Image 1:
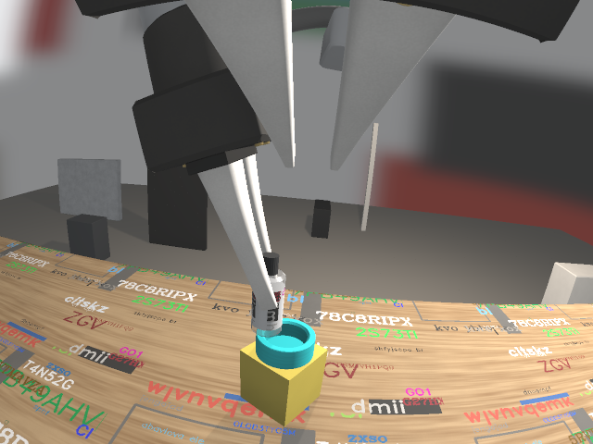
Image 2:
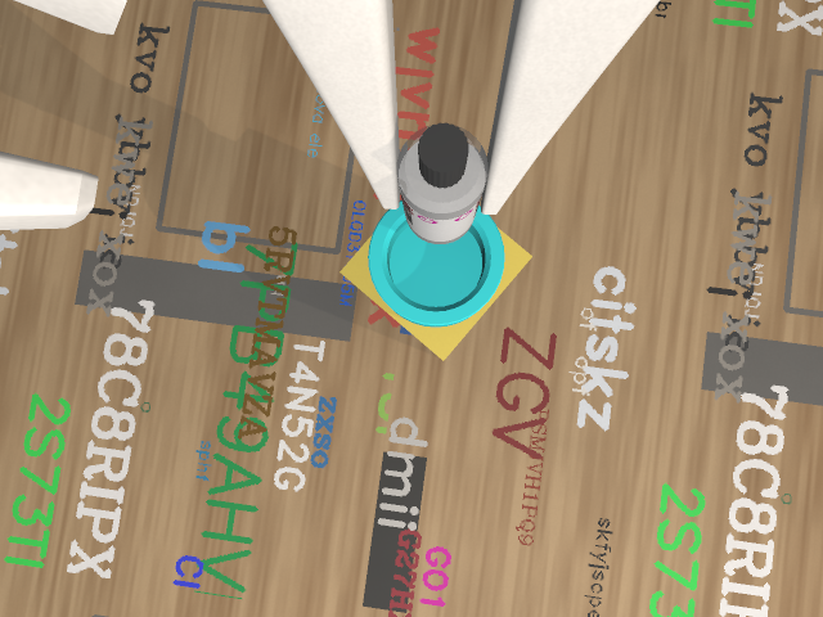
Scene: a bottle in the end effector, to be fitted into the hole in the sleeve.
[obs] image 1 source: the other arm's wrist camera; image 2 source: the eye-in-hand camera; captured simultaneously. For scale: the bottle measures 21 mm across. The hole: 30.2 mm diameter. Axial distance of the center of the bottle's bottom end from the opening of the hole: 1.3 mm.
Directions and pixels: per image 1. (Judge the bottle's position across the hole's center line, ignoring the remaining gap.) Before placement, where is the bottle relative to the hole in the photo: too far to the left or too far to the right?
It's too far to the left.
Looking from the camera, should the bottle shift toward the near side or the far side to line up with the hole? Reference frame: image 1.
Near side
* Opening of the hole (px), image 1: (286, 333)
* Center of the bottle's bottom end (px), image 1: (266, 330)
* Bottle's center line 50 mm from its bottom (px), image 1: (270, 264)
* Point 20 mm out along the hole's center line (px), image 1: (288, 309)
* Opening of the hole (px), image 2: (436, 257)
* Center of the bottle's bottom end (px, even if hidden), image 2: (439, 211)
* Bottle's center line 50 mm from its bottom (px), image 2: (442, 157)
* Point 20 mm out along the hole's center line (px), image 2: (436, 245)
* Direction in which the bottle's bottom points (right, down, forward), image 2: [0.04, 0.06, 1.00]
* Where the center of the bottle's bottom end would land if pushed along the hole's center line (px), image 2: (439, 212)
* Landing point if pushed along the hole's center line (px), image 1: (266, 331)
